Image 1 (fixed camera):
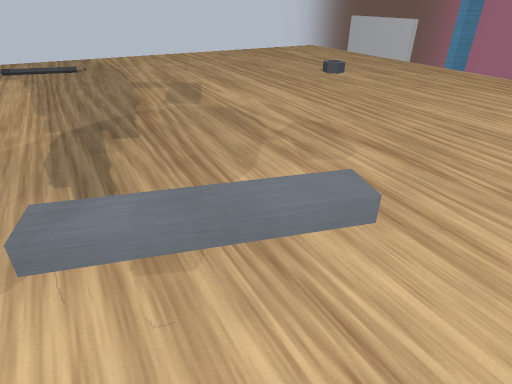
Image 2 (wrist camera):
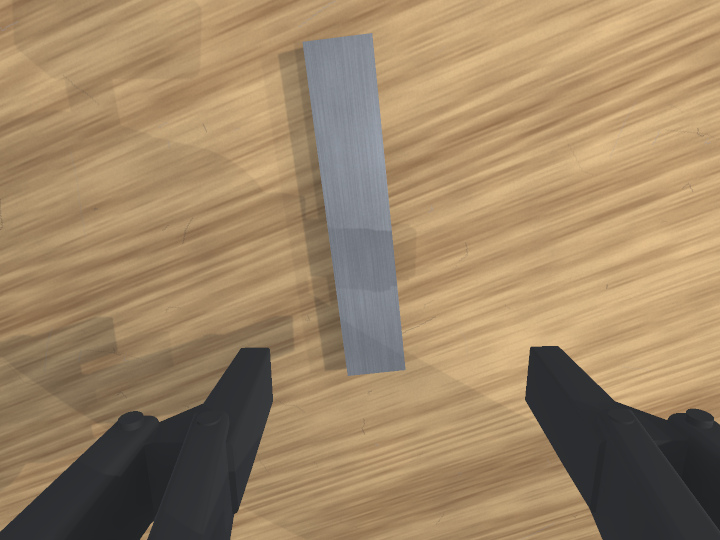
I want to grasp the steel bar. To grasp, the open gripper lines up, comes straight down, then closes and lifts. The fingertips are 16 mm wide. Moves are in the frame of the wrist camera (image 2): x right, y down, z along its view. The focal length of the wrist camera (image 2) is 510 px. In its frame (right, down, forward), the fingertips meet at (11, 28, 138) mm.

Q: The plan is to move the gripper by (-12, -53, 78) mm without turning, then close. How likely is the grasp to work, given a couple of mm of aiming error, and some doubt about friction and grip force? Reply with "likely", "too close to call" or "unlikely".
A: too close to call

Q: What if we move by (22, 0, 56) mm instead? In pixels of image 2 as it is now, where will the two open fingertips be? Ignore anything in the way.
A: (355, 345) and (537, 344)

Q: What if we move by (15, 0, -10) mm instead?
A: (325, 383) and (600, 382)

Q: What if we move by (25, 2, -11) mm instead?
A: (363, 391) and (641, 389)

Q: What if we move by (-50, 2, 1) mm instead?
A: (87, 381) and (341, 380)

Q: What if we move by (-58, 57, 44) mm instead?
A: (131, 508) and (324, 508)
